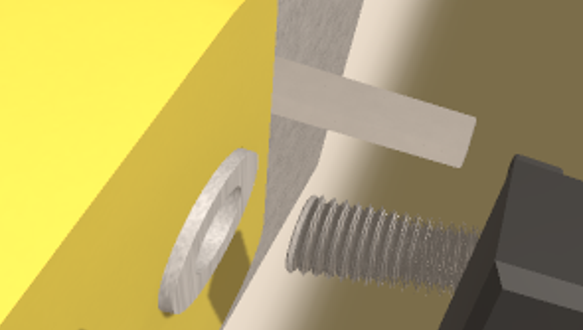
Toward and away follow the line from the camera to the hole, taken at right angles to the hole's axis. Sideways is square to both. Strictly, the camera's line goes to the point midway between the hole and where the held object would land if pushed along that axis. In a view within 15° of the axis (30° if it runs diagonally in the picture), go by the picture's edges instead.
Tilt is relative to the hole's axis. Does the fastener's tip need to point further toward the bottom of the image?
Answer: No
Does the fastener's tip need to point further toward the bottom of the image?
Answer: No
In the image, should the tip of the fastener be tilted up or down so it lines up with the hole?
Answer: up
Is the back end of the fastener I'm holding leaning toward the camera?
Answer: Yes.
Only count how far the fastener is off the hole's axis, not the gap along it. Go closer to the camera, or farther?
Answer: Farther.
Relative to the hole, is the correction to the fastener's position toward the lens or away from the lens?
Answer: Away from the lens
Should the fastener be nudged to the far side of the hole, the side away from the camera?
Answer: Yes
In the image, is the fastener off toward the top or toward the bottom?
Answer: Top
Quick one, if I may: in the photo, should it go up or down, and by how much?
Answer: Down, 2.0 mm
